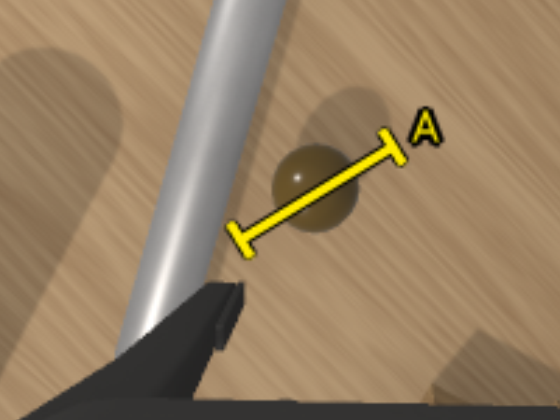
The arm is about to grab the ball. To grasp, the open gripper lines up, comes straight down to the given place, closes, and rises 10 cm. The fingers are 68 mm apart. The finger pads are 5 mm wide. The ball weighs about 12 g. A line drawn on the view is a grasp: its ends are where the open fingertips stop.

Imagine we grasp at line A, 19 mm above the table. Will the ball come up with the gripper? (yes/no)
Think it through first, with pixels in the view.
Open fingertips: [240, 240] and [392, 146]
Way in: clear.
The fingers overlap it by 14 mm from their tips.
Width at the pads: 32 mm
Once gripped, the pads press on it about 10° from head-on.
Weight: about 12 g
Center of mass: [315, 187], 2 mm horizontally from the middle of where it's gripped
The pads can hold that.
Answer: yes
